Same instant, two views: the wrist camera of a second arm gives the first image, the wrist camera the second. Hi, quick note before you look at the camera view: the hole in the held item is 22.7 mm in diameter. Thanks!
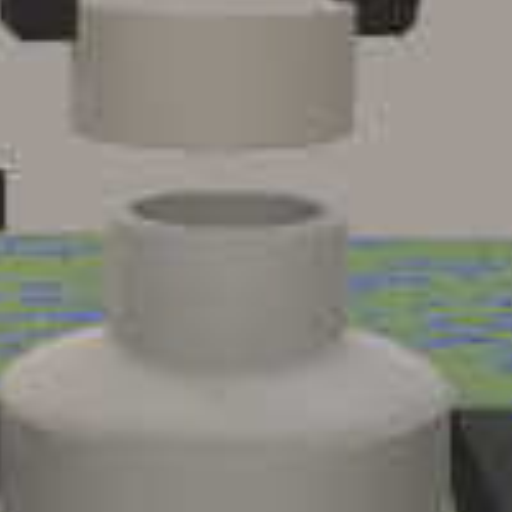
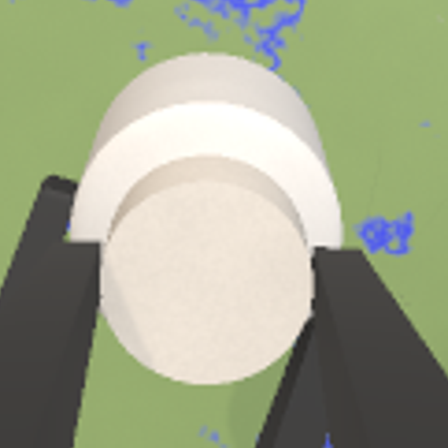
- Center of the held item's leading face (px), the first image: (211, 128)
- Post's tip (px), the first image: (226, 208)
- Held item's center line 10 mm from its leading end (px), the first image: (212, 21)
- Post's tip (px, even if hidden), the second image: (205, 275)
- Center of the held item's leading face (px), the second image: (206, 250)
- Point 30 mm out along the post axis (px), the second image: (202, 374)
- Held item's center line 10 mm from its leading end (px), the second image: (206, 279)
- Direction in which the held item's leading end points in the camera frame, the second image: [0.02, -0.19, 0.98]
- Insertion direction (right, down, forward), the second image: [0.02, -0.19, 0.98]
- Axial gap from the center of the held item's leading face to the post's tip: 6 mm
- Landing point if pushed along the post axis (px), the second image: (207, 233)
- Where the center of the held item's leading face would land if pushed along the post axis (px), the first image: (210, 196)
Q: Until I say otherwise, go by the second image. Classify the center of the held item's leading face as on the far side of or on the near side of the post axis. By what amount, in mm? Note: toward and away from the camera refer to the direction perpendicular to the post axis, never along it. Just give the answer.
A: Near side, 6 mm
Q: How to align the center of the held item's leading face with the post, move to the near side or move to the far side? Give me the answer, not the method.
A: Far side
